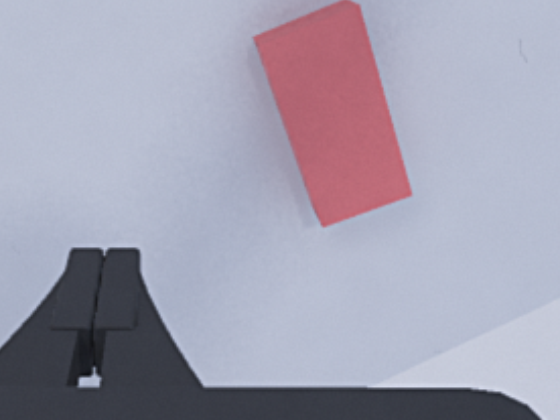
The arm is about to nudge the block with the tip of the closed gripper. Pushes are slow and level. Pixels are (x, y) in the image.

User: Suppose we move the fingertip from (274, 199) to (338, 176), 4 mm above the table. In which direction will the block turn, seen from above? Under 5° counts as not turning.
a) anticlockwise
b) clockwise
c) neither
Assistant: a
